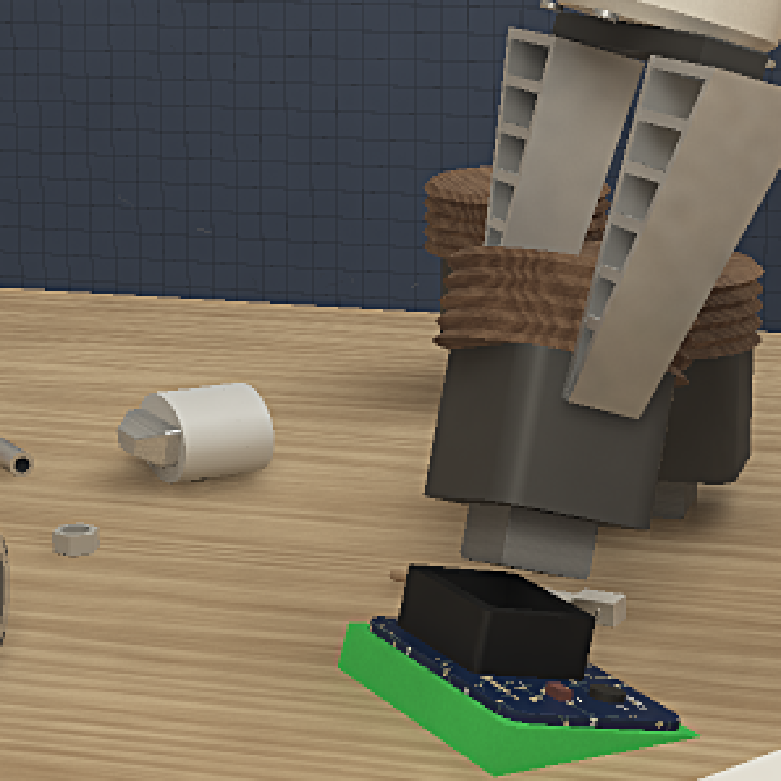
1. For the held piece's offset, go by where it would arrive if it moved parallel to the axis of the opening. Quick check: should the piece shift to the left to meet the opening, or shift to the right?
It should shift to the left.
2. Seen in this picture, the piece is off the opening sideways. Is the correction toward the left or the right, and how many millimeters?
Toward the left, 3.4 mm
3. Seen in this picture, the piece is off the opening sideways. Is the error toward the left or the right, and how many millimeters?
Toward the right, 3.4 mm
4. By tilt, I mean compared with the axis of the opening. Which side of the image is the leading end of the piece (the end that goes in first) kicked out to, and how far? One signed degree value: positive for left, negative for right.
-2°
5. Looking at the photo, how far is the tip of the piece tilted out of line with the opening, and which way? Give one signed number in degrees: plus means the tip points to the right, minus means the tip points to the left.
2°
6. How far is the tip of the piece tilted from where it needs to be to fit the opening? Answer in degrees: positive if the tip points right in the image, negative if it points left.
+2°
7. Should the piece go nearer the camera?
Yes
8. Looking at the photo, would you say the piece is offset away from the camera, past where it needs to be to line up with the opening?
Yes
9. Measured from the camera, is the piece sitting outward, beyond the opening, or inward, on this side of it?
Outward
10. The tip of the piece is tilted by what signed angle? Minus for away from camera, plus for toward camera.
+12°
